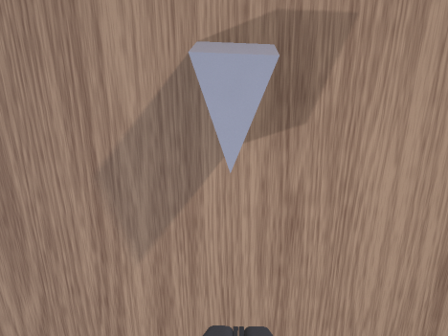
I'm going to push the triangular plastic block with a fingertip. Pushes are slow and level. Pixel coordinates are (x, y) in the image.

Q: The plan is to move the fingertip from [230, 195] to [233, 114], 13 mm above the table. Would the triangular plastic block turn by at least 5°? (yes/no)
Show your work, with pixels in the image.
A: In the image, it goes mostly up.
The center of mass is at [233, 87].
The push's line passes through the center of mass.
Pushing up, through the center of mass, slides it with almost no turn.
Answer: no
